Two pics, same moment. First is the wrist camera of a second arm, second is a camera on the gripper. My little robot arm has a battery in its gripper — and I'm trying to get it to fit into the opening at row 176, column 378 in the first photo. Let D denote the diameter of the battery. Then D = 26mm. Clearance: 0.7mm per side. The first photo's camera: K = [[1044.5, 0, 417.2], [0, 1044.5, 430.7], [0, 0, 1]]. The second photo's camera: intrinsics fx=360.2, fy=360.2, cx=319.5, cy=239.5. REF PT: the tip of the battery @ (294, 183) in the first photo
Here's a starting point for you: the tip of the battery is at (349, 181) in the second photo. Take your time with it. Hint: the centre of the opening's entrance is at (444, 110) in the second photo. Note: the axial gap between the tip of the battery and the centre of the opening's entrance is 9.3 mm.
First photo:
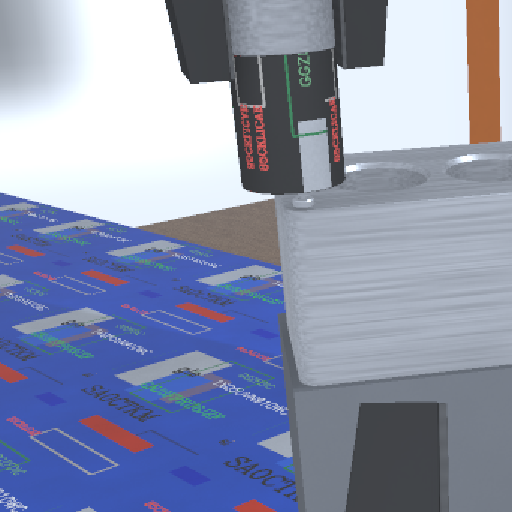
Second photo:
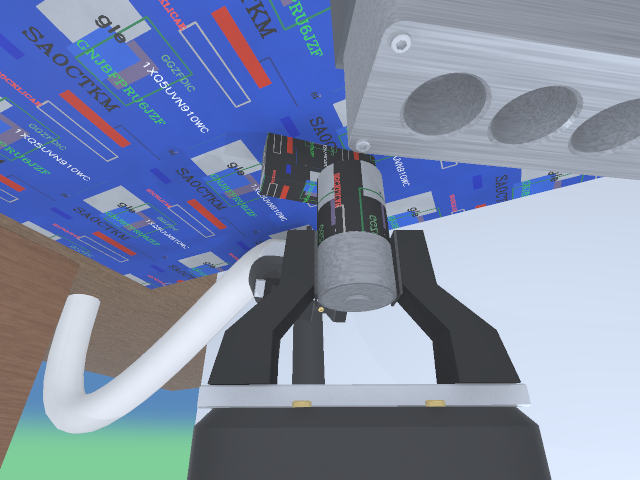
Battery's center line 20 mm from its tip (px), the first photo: (286, 100)
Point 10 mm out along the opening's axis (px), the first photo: (377, 141)
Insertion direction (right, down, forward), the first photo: [0.03, 0.87, 0.50]
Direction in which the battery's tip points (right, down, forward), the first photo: [0.05, 0.90, 0.44]
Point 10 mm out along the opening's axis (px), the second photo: (449, 132)
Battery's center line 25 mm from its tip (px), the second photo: (352, 234)
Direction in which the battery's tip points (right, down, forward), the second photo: [-0.01, -0.86, 0.51]
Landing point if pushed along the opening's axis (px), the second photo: (348, 163)
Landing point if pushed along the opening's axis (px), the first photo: (297, 219)
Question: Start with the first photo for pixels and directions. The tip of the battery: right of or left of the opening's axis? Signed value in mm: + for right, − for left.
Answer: -23
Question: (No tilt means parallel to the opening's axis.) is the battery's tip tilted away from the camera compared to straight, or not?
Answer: no
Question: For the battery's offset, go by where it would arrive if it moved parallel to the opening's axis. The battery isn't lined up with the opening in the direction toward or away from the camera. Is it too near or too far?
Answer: Too near
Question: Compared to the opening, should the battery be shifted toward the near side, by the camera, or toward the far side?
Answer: Toward the far side, 35 mm.
